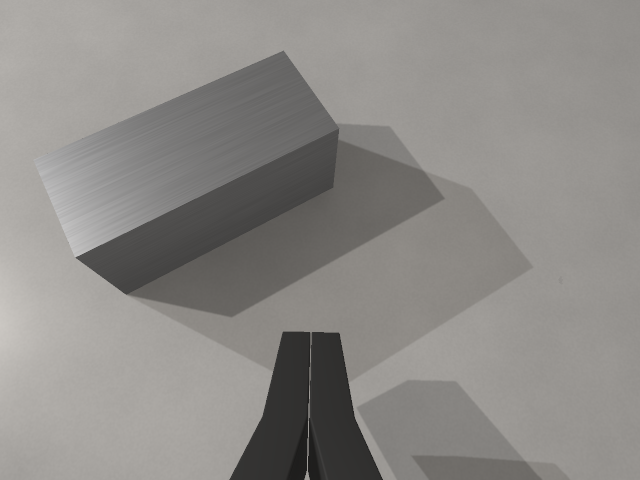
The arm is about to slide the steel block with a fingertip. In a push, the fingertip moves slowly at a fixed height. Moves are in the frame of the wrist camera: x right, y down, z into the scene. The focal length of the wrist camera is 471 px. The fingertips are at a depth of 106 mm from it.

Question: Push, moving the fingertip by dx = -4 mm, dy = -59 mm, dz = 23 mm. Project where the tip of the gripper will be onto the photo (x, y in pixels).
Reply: (295, 125)

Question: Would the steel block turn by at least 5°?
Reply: Yes
